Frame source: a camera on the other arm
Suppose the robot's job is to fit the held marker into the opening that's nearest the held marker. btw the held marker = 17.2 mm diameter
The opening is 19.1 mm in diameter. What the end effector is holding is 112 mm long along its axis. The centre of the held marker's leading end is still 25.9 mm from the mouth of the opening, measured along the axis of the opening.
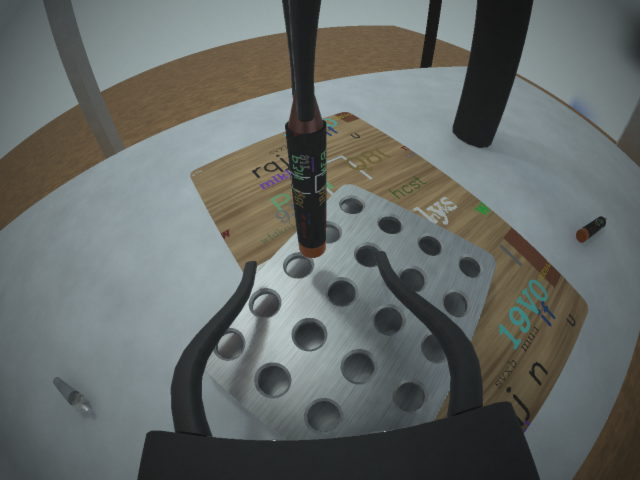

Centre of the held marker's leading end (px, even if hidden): (312, 247)
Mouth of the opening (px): (298, 265)
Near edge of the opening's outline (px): (299, 276)
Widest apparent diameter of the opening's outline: 26 px
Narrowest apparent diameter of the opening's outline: 22 px
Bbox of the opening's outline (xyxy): [285, 254, 311, 276]
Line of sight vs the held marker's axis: 35.9°
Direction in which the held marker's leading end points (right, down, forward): [0.01, 0.61, 0.79]
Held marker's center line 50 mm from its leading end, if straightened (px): (309, 188)
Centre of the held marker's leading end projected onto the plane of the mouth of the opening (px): (313, 269)
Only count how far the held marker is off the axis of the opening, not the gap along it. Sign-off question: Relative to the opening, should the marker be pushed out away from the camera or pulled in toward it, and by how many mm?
Out away from the camera, 4.6 mm
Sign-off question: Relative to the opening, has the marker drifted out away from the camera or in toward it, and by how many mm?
In toward the camera, 4.6 mm
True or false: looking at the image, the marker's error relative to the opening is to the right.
True
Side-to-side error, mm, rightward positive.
10.5 mm
